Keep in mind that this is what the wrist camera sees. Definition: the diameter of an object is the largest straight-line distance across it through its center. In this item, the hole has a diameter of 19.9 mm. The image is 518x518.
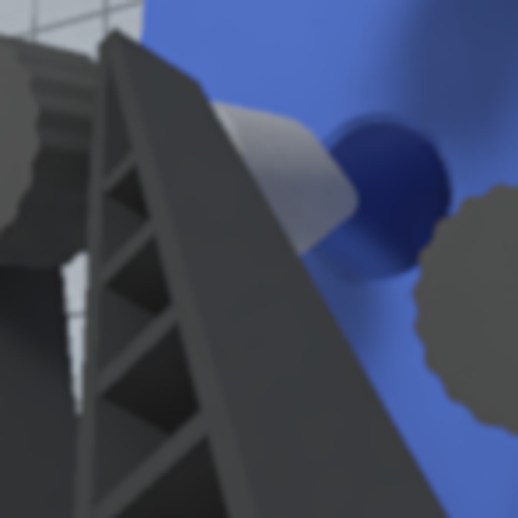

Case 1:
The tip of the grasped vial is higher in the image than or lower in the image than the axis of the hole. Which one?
lower
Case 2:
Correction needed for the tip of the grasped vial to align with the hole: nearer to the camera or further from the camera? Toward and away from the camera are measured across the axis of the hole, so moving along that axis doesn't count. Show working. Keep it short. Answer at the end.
Tip at (342, 200), hole at (373, 197)
Gap along the axis ≈ 1.6 mm
Pushed straight in, it lands at (348, 202)
Its miss has a component of 22.3 px further from the camera
Scale that way ≈ 6.99 px/mm
Offset = 22.3 / 6.99 = 3.2 mm
So: nearer
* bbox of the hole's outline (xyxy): [306, 119, 446, 278]
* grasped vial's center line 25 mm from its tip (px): (221, 181)
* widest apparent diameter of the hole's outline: 160 px
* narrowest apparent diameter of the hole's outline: 139 px
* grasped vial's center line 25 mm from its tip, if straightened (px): (227, 159)
